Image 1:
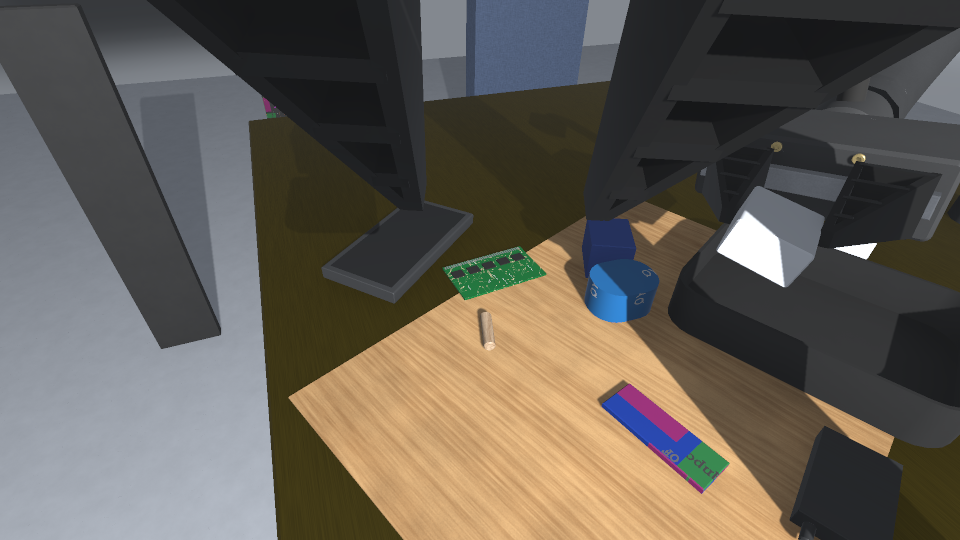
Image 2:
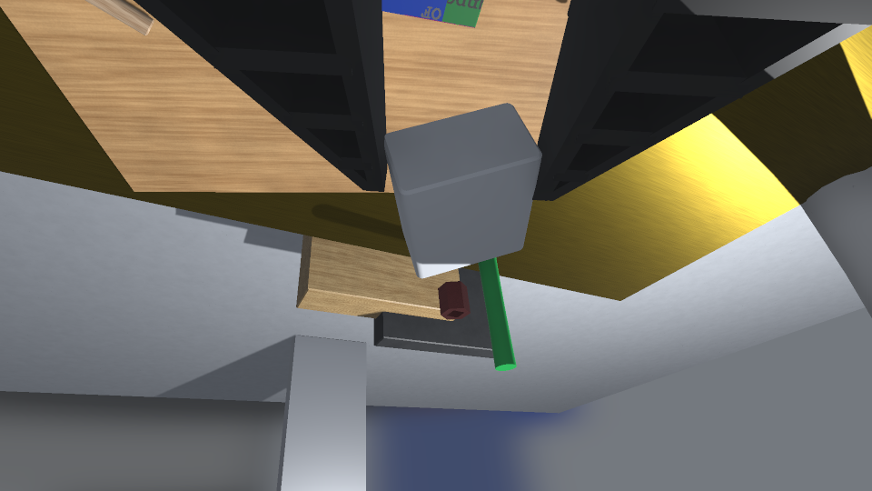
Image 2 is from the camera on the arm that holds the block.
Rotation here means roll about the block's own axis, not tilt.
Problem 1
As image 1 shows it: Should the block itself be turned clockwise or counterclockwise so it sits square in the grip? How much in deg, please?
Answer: Counterclockwise, 19°
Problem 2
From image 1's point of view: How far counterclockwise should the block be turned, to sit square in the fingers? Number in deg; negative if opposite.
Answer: +19
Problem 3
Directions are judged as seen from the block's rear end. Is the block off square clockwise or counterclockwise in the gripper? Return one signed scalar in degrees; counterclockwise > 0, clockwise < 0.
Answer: +19
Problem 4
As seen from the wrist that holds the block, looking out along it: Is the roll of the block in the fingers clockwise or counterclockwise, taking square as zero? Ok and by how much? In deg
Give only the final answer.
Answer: Counterclockwise, 19°
